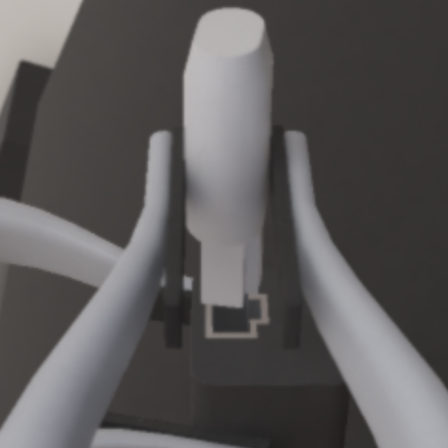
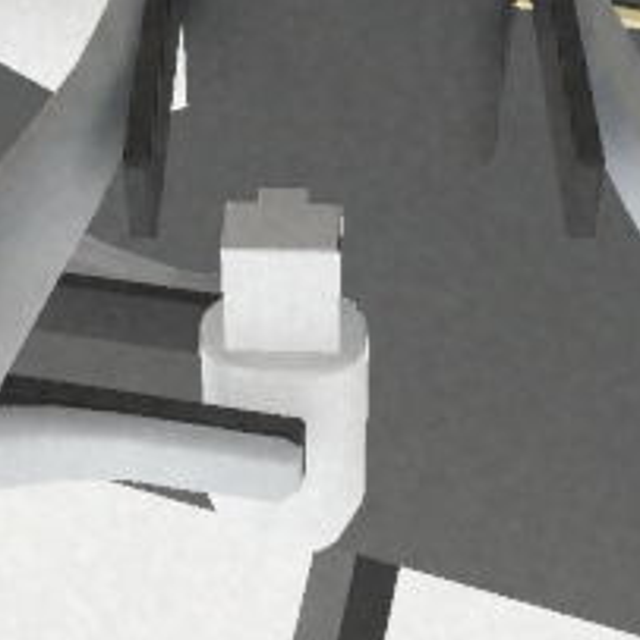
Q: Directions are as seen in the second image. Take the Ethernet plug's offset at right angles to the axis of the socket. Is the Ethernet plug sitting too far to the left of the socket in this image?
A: Yes
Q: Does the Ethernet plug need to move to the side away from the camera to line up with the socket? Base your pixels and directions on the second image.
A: No
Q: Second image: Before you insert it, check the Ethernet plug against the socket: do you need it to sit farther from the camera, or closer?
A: Closer
